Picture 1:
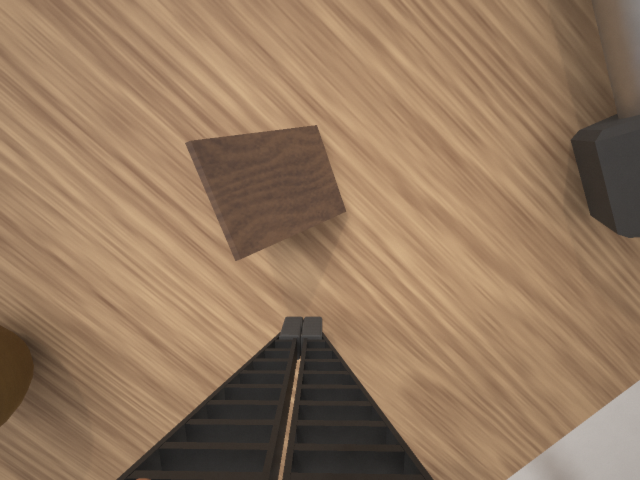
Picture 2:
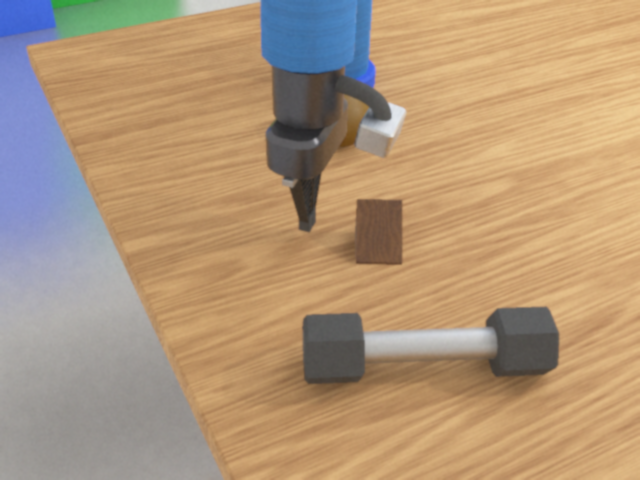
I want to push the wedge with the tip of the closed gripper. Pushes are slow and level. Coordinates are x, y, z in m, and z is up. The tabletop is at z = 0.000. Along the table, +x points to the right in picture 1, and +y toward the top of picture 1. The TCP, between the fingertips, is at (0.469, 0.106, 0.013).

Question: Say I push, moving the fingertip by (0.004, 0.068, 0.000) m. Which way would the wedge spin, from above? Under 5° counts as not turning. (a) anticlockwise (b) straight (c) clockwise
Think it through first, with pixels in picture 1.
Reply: The push goes from (303, 327) to (310, 180).
In picture 1, it goes mostly up.
The center of mass is at (271, 189).
The push's line passes right of the center of mass.
Pushing up, right of the center of mass, turns it counterclockwise.
Answer: a

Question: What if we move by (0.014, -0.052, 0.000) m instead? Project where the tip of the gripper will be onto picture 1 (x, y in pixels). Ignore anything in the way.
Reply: (332, 421)

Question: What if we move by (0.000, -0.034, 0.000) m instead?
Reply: (304, 390)
